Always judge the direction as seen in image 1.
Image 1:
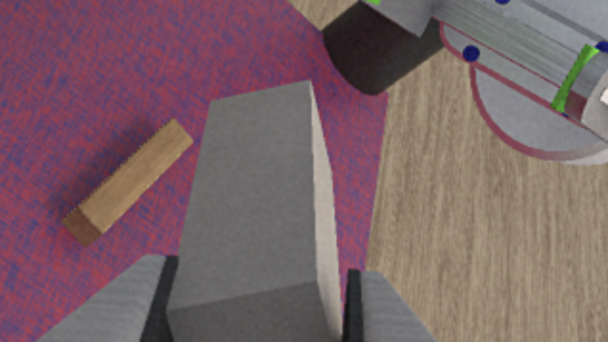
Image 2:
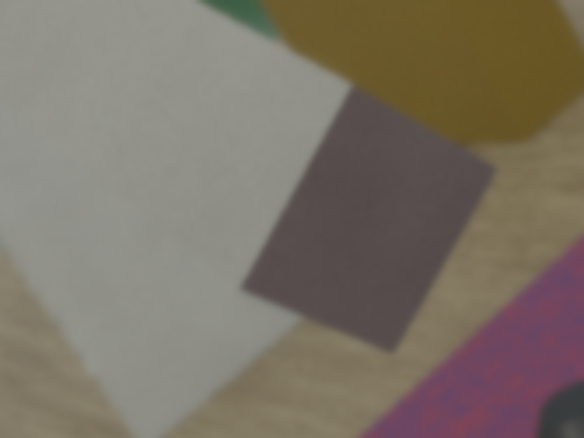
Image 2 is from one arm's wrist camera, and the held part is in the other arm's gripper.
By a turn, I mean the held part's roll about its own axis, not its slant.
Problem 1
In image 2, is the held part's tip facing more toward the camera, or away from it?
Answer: Toward
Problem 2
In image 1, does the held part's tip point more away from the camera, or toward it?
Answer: Away
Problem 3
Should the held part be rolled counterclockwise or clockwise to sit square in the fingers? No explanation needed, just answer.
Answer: Clockwise
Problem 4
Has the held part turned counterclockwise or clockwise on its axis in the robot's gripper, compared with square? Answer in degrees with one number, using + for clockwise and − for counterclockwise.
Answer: -16
